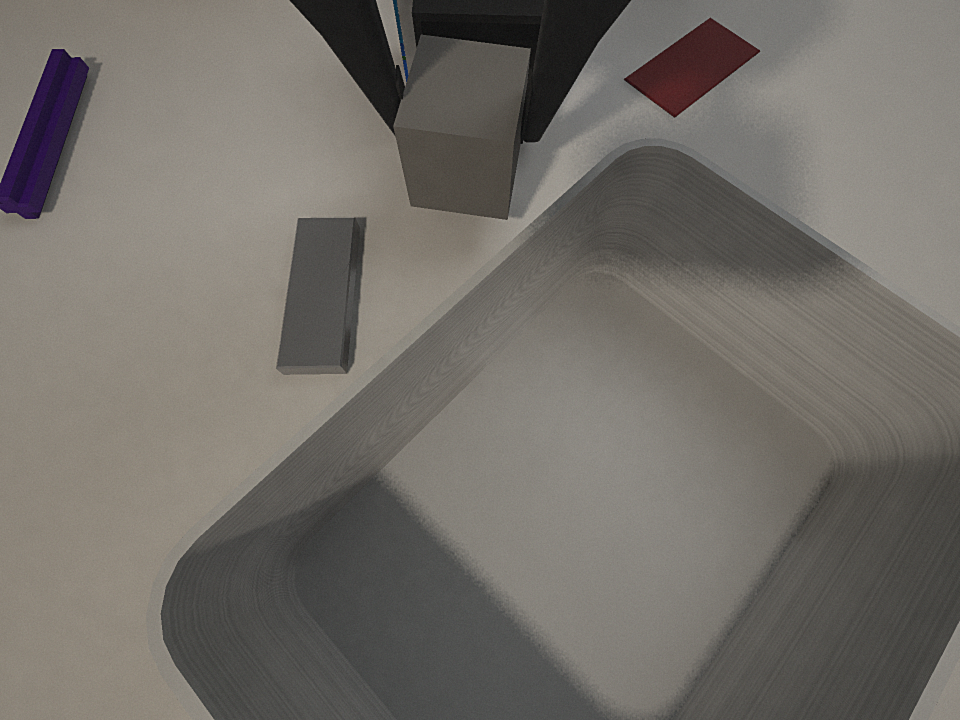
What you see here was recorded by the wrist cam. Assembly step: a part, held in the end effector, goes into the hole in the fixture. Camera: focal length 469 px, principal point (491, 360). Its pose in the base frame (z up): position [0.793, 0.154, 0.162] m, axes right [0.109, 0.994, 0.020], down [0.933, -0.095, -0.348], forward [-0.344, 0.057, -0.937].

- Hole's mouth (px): (482, 79)
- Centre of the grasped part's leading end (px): (476, 90)
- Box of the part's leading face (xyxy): [420, 34, 530, 137]
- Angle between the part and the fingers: 71°
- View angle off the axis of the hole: 39°
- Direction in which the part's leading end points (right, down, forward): [0.15, -0.93, 0.35]
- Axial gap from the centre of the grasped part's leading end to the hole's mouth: 6.0 mm
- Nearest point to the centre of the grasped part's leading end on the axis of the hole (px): (482, 91)
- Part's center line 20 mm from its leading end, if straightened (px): (475, 133)
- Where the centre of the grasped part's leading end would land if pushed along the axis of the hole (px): (476, 78)
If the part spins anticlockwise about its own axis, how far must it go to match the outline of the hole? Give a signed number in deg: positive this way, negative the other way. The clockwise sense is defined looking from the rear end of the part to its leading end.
0
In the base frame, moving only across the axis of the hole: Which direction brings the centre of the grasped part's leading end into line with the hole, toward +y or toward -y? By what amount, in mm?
+y, 2.3 mm
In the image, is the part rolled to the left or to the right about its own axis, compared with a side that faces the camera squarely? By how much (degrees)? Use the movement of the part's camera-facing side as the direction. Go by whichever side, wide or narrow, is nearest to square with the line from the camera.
Left, 12°
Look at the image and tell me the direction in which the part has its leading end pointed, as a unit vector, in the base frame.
[-0.97, 0.26, 0.00]
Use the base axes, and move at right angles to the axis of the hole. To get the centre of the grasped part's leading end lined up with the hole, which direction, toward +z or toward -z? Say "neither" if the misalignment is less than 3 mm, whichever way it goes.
neither
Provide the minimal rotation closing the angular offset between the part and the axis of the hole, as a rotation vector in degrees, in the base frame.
[0, 0, 8]
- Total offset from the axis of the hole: 2.3 mm
